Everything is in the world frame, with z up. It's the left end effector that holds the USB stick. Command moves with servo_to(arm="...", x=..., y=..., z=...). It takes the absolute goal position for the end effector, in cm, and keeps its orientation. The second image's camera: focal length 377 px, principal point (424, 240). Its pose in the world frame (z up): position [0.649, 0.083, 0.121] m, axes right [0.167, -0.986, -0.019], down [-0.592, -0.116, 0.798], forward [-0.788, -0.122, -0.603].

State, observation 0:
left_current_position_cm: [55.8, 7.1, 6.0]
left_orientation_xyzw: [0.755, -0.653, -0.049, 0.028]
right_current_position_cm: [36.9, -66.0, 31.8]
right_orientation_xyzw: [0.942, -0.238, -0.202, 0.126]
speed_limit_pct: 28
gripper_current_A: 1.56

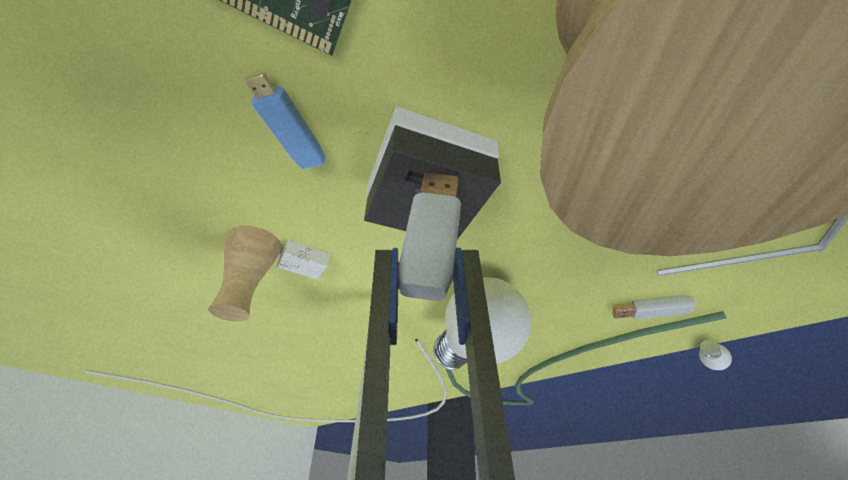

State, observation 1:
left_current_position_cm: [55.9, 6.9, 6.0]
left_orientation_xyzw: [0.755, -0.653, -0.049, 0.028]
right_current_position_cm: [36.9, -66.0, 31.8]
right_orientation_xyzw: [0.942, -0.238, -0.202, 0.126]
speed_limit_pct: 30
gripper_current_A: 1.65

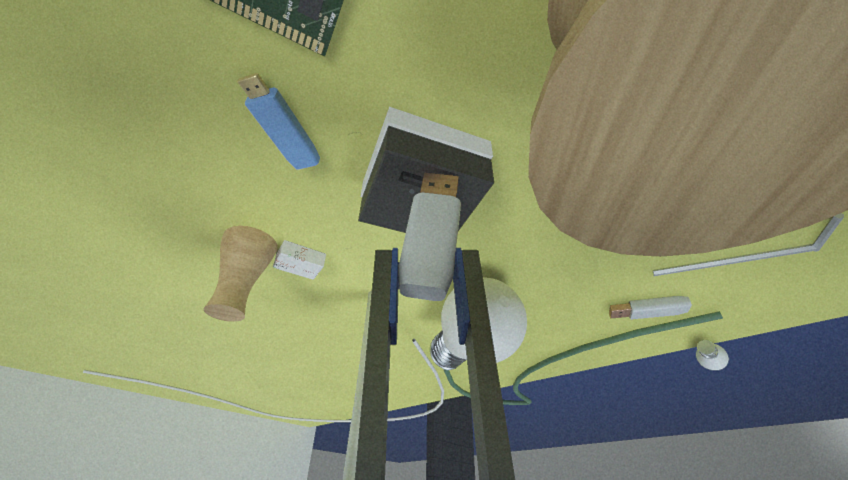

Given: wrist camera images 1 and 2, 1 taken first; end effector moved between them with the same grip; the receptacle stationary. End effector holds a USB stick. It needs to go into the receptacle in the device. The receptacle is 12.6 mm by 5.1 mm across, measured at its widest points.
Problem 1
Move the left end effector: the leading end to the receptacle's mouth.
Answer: servo_to(arm="left", x=55.6, y=7.7, z=5.9)
